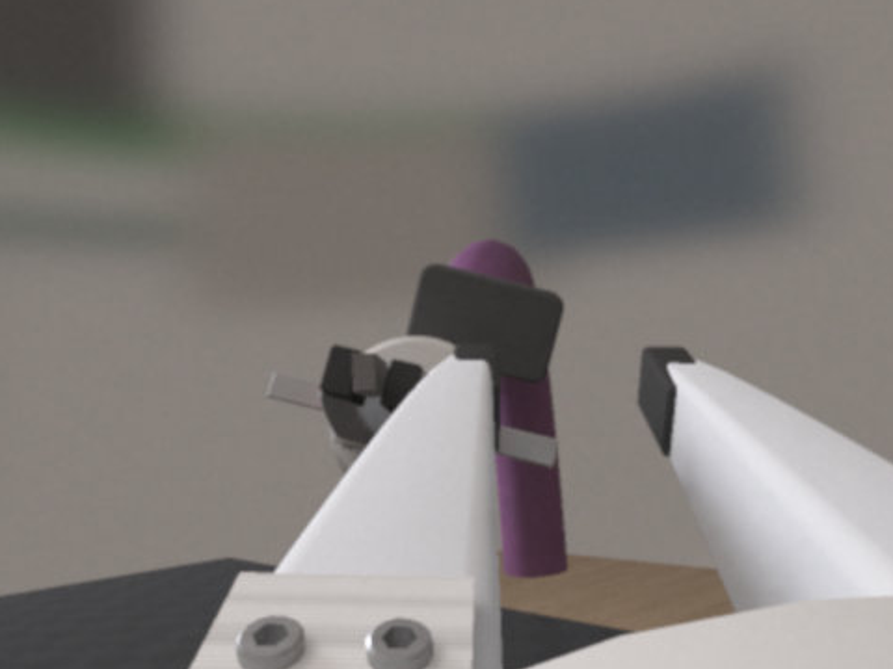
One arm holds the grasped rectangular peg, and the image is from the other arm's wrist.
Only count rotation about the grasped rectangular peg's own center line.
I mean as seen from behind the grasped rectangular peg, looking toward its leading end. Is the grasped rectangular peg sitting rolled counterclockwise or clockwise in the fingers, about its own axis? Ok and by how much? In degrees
17.5° clockwise
